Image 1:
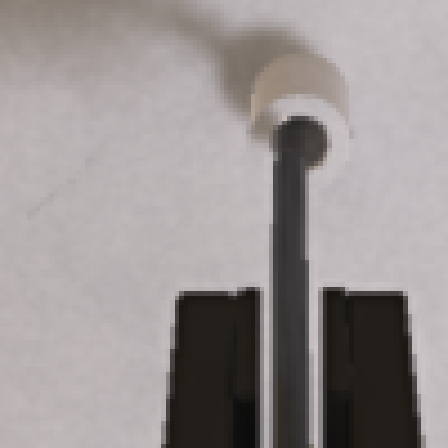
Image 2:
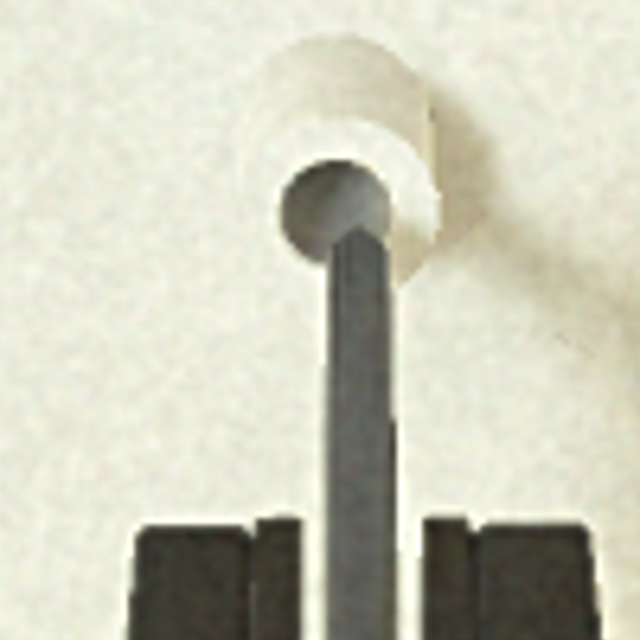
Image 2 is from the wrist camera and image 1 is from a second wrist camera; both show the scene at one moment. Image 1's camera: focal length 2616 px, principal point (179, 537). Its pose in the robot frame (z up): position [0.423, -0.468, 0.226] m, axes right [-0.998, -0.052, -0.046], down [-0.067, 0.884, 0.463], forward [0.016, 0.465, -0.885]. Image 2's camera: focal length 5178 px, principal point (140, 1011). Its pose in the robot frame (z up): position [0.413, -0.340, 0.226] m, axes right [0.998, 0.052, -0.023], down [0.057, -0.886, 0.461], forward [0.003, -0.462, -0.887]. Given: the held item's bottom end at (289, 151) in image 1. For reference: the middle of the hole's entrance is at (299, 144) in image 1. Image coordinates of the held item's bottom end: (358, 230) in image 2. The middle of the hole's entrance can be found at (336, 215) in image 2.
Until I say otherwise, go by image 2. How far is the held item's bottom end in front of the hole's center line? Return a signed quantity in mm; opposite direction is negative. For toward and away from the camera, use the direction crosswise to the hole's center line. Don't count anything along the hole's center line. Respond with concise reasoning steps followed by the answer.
Image 2: tip at (358, 230), hole at (336, 215)
Image 1: tip at (289, 151), hole at (299, 144)
Let g be the gap along the axis, d the offset away from image 2's camera, and s the offset to the right in image 2
s ≈ 0.8 mm
In image 2 it looks 0.6 mm out along the axis: 0.32 g + 0.95 d - 0.01 s = 0.6
In image 1 it looks 0.6 mm out along the axis: 0.33 g - 0.94 d + 0.04 s = 0.6
Solving: g = 1.8 mm, d = 0.0 mm
So: 0.0

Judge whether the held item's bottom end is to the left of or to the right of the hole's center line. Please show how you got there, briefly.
Tip at (358, 230), hole at (336, 215)
Gap along the axis ≈ 1.8 mm
Pushed straight in, it lands at (357, 215)
Its miss has a component of 20.9 px to the right
Scale that way ≈ 26.44 px/mm
Offset = 20.9 / 26.44 = 0.8 mm
So: right
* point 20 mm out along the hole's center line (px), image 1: (298, 240)
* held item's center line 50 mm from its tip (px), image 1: (291, 440)
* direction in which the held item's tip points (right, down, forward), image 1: [0.03, -0.46, 0.89]
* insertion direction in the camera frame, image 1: [0.05, -0.46, 0.89]
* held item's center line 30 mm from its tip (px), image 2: (360, 534)
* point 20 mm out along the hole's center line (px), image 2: (342, 403)
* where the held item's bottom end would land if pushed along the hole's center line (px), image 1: (289, 144)
